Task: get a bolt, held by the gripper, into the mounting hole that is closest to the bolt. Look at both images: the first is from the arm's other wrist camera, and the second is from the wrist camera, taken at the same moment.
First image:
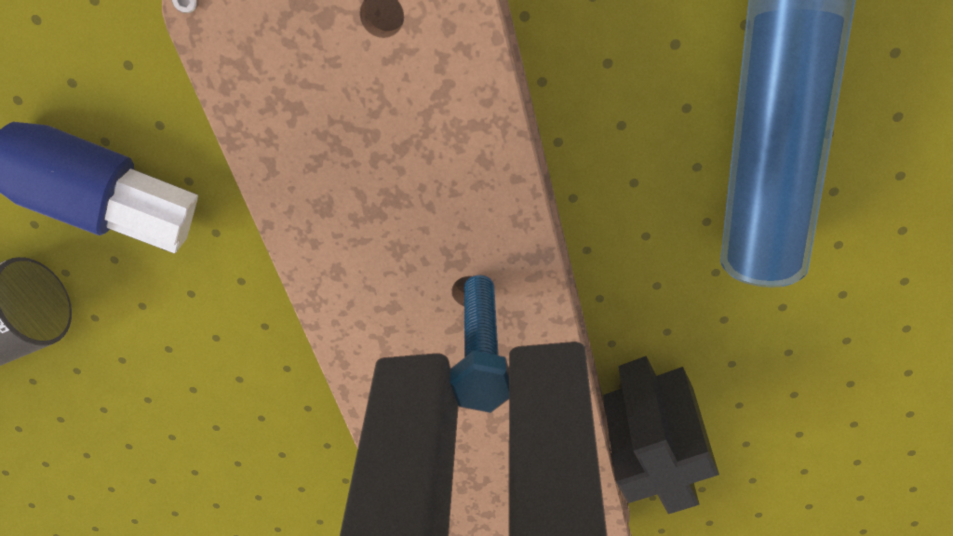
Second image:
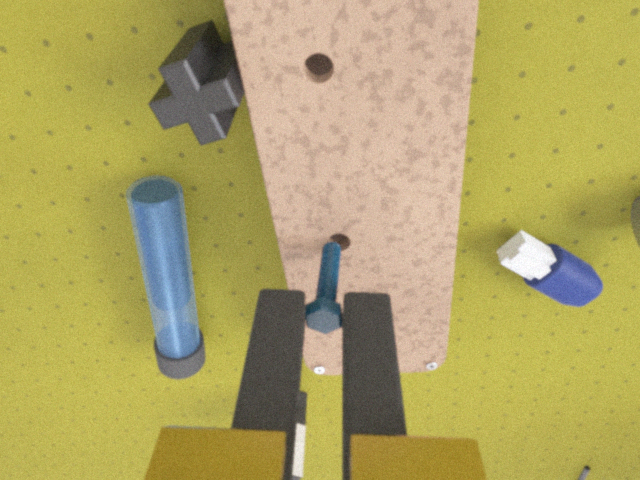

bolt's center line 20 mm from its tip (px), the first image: (481, 351)
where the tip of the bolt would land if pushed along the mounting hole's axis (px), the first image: (479, 283)
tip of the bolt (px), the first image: (479, 287)
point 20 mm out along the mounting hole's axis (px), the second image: (338, 289)
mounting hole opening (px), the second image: (338, 242)

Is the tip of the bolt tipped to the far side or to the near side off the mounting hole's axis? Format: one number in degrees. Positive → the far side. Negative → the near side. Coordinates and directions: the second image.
3

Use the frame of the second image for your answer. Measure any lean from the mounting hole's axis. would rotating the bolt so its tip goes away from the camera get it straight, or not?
no
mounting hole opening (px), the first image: (470, 291)

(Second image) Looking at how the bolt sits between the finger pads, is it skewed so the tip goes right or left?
right

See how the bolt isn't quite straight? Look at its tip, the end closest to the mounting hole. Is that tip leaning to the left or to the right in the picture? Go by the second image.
Right

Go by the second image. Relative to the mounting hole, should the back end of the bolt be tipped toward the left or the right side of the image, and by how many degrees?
Toward the right side, 3 degrees

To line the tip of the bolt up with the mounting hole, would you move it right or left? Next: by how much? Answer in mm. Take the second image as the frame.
2 mm right

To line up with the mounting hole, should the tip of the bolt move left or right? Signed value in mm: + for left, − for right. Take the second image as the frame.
-2

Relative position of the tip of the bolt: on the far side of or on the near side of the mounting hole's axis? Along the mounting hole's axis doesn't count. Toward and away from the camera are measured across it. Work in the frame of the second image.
far side

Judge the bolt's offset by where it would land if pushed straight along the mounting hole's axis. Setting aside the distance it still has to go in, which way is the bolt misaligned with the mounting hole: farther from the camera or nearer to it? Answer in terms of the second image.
Farther
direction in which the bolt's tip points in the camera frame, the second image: [0.09, -0.61, 0.78]
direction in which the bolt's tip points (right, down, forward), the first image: [-0.01, -0.53, 0.85]
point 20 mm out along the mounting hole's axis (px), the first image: (463, 352)
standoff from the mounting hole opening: 1 mm
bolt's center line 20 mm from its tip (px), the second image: (326, 294)
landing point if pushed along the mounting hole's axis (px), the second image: (331, 246)
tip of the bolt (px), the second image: (331, 248)
